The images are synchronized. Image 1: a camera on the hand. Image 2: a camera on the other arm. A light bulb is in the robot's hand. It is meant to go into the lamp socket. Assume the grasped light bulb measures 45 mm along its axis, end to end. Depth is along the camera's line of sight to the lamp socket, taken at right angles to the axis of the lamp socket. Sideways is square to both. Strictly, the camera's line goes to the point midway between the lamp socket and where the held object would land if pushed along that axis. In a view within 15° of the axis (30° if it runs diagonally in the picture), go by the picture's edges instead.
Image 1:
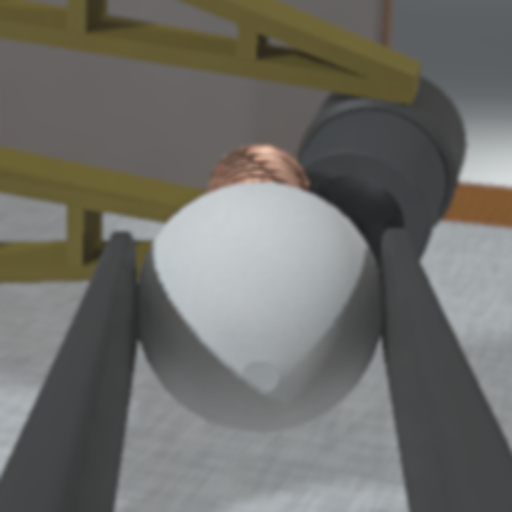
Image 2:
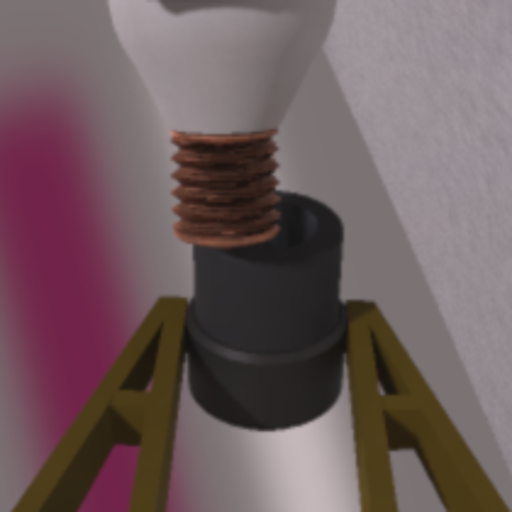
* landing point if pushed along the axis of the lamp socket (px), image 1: [268, 170]
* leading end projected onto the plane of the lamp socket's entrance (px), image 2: [226, 271]
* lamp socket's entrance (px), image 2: [268, 223]
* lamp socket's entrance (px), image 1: [353, 221]
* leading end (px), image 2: [226, 234]
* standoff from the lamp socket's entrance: 6 mm
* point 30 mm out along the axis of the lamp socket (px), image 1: [303, 334]
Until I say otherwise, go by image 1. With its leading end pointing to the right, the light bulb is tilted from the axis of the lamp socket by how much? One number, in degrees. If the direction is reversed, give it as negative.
-14
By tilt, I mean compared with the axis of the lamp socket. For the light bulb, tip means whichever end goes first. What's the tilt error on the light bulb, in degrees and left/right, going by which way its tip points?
14° left
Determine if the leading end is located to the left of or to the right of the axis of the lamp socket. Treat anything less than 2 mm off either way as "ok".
left
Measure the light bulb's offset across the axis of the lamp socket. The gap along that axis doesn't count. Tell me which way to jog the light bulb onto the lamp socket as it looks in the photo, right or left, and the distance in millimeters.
Right, 14 millimeters
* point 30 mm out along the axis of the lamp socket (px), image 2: [272, 22]
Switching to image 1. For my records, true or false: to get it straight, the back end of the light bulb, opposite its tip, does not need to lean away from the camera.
False
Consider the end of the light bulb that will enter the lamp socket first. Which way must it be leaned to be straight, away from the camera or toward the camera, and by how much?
Toward the camera, 7°
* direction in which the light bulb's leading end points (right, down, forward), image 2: [0.00, 0.99, 0.15]
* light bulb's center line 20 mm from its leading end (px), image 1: [258, 259]
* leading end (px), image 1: [258, 188]
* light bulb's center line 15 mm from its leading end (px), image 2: [224, 118]
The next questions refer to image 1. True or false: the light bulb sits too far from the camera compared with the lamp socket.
False
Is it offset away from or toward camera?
Toward
